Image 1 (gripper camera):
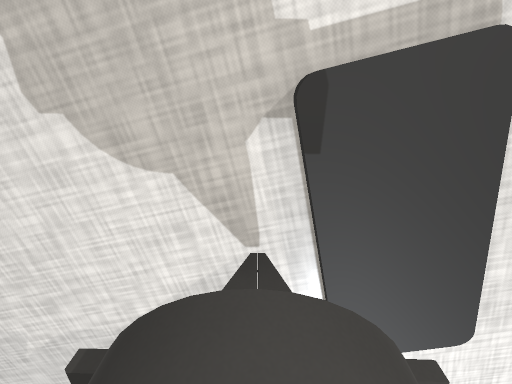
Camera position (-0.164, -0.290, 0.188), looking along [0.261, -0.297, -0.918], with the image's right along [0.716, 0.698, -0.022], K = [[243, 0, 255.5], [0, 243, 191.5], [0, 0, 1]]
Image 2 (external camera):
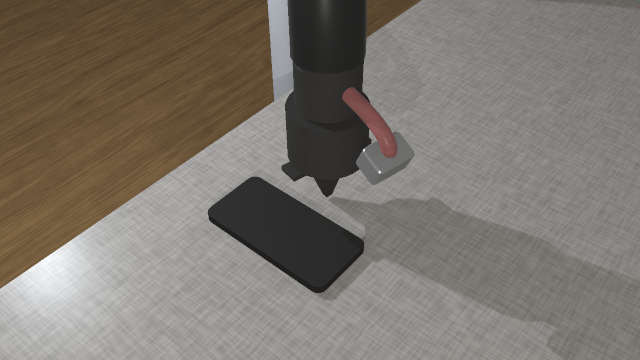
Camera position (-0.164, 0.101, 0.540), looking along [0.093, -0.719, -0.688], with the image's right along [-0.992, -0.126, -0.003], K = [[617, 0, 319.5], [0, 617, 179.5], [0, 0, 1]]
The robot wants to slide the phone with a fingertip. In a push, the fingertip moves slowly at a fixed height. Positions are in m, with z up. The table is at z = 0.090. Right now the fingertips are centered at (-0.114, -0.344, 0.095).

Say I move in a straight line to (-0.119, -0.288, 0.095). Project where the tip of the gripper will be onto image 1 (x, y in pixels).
(347, 169)

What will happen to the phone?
It slides, and turns clockwise by about 15° (seen from above).

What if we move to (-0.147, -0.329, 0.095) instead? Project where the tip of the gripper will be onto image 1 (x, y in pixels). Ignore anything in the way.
(225, 192)
